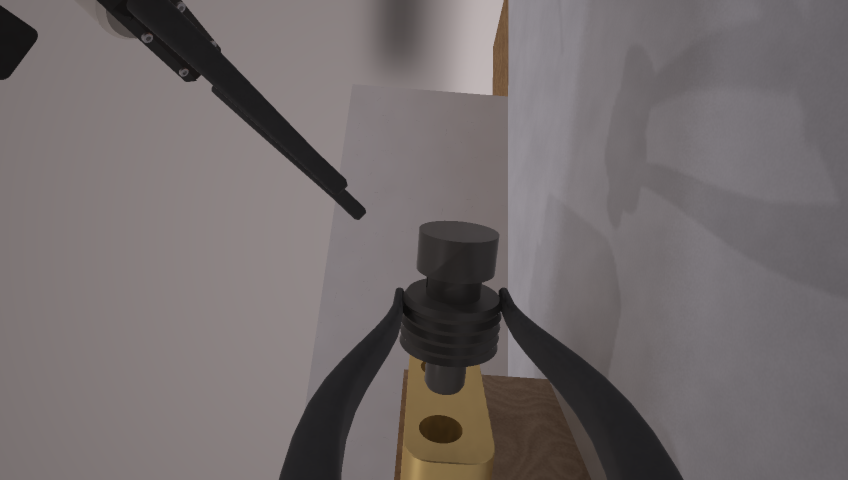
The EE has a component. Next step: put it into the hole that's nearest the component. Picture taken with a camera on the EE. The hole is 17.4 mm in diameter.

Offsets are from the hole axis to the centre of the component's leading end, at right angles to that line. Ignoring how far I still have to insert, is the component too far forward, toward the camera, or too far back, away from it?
It's too far forward.
